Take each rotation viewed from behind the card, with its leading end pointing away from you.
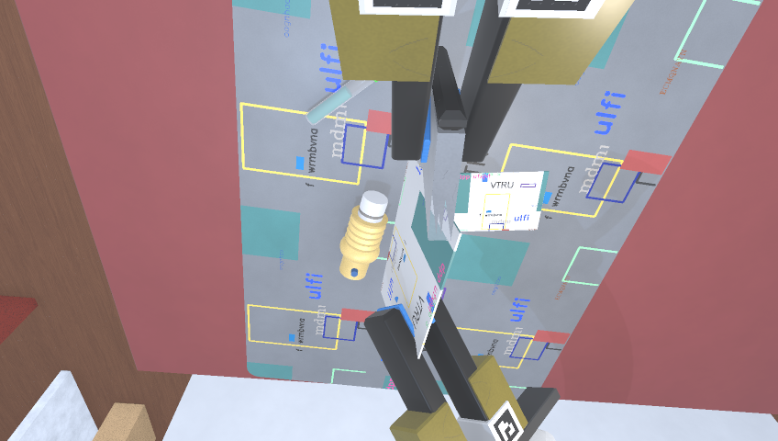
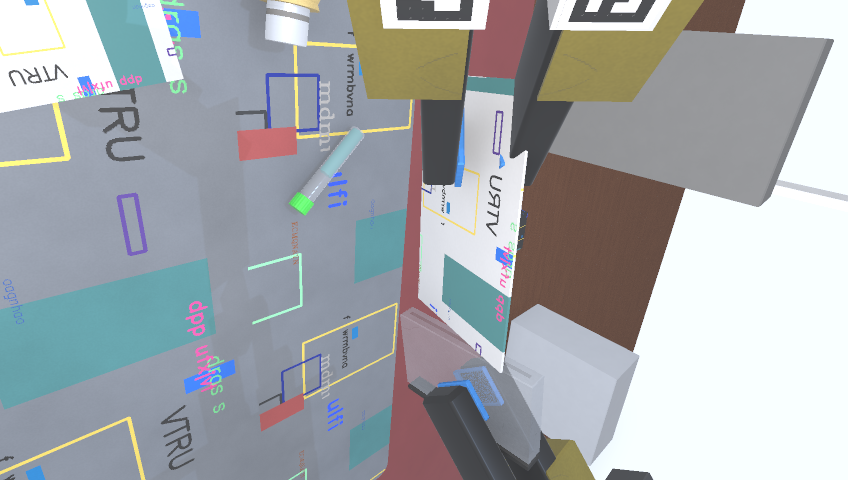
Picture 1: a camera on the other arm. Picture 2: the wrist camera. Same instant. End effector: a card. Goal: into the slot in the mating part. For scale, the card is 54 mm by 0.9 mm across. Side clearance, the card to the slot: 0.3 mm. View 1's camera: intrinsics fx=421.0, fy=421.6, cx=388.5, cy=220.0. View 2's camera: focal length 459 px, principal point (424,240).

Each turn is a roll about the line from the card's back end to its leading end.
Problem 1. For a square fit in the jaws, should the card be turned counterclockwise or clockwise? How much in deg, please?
30° clockwise
